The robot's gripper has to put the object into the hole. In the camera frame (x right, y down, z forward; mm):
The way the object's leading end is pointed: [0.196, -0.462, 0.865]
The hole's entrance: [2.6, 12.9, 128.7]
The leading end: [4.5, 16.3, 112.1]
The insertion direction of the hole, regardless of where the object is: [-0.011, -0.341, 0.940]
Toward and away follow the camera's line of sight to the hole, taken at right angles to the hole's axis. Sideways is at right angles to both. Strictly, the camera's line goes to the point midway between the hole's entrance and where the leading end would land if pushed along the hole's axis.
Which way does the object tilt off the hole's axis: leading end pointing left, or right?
right
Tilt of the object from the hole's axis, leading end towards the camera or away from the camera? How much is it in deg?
towards, 7 degrees
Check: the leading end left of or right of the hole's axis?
right
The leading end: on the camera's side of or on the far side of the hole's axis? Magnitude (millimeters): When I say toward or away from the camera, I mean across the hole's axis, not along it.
camera's side, 2.3 mm
